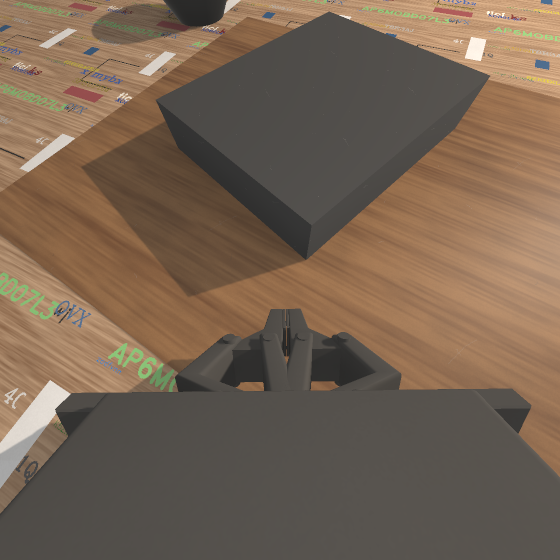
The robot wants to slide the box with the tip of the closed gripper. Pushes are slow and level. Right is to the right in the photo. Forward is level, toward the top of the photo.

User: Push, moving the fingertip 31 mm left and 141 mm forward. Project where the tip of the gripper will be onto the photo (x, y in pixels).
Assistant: (242, 136)

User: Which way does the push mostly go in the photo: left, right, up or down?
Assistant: up

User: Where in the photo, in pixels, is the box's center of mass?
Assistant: (319, 115)

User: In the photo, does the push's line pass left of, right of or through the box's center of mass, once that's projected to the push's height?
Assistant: Left of it

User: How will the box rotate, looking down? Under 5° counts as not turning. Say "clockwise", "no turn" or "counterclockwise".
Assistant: clockwise

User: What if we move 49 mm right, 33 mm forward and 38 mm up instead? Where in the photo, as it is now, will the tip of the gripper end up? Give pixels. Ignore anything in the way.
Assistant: (407, 219)
